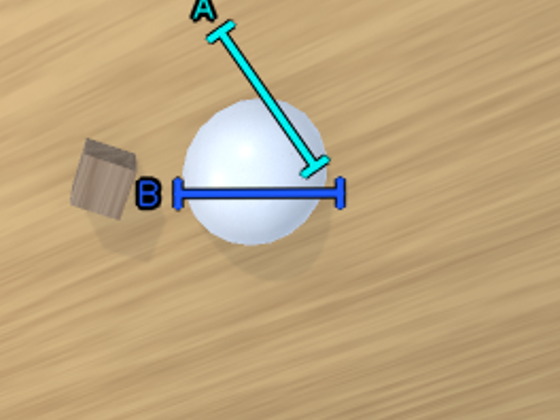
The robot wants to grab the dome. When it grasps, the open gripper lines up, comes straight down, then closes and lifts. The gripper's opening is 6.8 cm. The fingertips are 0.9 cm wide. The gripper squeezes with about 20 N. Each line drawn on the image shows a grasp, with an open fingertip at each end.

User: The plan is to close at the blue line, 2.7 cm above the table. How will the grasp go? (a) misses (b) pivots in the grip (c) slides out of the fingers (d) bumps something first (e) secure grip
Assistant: c
